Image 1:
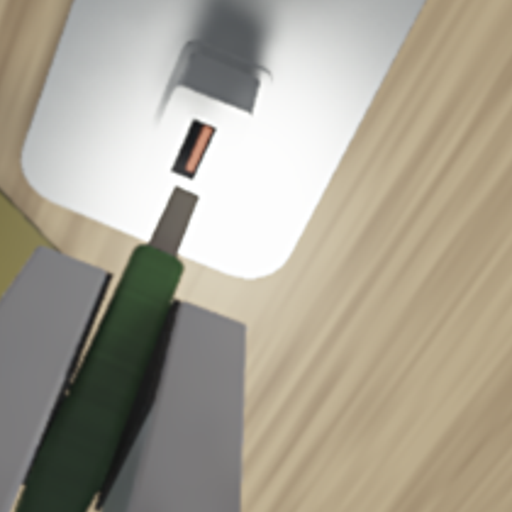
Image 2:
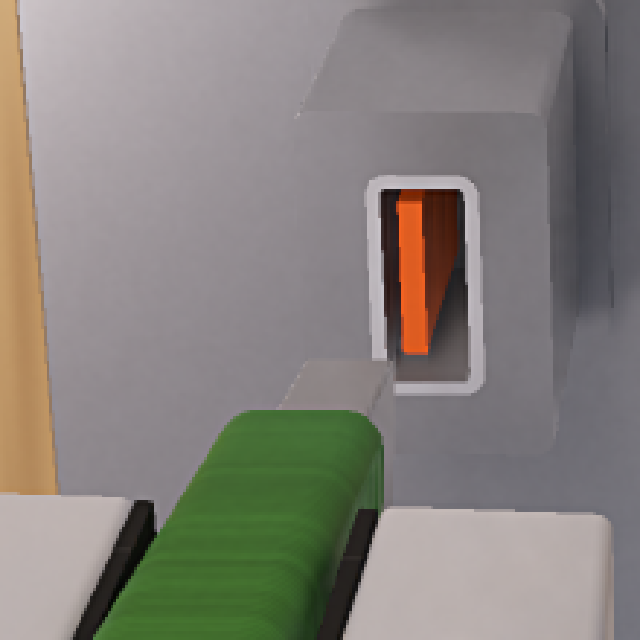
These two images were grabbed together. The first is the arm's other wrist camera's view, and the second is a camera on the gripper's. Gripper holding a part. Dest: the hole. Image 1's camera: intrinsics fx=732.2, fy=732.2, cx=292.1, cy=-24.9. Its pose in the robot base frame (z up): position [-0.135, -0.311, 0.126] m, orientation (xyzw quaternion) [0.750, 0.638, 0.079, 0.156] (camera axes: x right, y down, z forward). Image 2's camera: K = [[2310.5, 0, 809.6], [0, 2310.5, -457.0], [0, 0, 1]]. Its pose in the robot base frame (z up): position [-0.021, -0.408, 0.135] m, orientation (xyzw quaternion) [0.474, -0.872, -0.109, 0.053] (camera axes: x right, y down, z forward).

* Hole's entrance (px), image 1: (193, 150)
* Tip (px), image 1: (177, 210)
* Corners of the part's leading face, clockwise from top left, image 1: (175, 181), (202, 194), (180, 238), (154, 226)
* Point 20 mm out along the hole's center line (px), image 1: (165, 225)
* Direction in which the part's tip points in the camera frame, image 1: [0.21, -0.52, 0.83]
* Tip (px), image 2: (348, 478)
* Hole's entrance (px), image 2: (425, 286)
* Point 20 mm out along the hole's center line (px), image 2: (354, 514)
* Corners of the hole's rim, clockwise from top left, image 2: (379, 187), (464, 188), (471, 382), (387, 381)
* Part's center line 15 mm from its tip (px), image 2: (287, 614)
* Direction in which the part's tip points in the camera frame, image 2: [-0.02, 0.01, 1.00]
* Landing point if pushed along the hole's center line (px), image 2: (408, 293)
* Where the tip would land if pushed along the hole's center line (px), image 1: (199, 150)
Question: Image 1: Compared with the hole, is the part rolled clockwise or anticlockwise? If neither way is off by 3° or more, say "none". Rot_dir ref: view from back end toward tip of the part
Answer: none
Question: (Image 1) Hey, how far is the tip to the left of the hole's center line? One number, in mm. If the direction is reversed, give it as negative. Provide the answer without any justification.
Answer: -1
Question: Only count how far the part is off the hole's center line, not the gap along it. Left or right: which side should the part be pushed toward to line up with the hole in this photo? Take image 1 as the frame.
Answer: left
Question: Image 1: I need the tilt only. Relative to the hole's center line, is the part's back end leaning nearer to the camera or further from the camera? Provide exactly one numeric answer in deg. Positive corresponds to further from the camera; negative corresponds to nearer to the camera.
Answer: 14
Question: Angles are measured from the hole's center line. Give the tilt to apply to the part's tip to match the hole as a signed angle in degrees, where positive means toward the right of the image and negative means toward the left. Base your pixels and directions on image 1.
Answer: -3°
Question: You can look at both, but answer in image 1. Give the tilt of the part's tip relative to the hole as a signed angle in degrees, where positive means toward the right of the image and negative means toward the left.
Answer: +3°
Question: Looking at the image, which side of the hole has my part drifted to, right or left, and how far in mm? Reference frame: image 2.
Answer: Left, 1 mm
